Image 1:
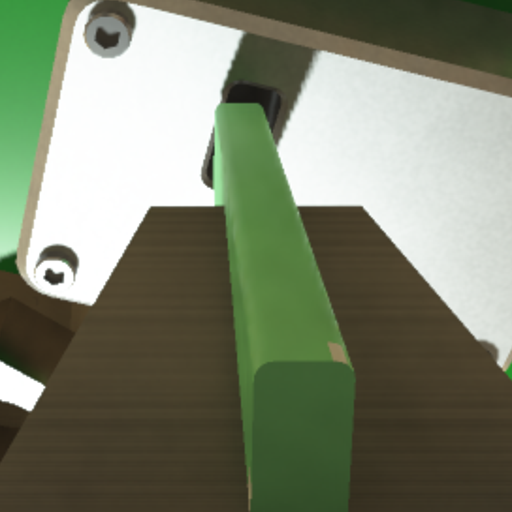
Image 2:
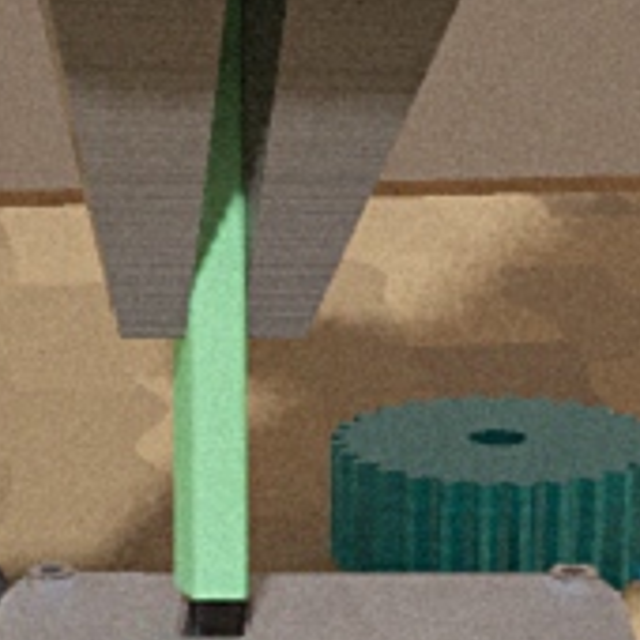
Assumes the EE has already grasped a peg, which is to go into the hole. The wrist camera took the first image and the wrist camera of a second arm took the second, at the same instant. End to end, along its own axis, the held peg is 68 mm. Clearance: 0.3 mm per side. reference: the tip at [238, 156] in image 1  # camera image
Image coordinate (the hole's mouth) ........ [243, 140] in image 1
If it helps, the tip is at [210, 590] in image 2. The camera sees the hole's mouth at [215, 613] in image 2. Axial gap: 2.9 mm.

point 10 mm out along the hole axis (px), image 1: [243, 179]
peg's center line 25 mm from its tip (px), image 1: [252, 224]
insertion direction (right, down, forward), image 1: [0.05, -0.49, 0.87]
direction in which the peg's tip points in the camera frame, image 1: [0.00, -0.31, 0.95]
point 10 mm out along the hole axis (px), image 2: [213, 522]
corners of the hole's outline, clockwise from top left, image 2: [189, 592], [248, 592], [243, 636], [180, 636]
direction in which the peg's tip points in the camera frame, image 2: [0.00, 0.99, 0.14]
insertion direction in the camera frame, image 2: [0.01, 0.94, 0.34]
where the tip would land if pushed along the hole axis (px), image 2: [211, 616]
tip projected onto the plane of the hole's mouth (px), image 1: [238, 145]
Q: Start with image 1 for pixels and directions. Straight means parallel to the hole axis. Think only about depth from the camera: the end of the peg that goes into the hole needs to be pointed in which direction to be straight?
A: Toward the camera
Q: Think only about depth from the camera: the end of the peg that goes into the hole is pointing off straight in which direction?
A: Away from the camera
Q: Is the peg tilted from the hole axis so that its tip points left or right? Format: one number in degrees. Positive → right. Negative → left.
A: -3
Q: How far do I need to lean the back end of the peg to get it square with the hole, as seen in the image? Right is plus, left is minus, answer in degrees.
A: -3°
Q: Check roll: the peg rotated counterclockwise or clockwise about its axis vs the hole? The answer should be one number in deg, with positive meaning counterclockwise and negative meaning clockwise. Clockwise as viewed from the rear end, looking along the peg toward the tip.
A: 14
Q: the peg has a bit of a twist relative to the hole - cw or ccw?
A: ccw
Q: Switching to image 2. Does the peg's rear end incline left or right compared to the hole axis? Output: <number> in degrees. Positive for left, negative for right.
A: -1
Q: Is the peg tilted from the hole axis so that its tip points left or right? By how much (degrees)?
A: 1° left
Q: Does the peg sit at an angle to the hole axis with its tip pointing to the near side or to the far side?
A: near side
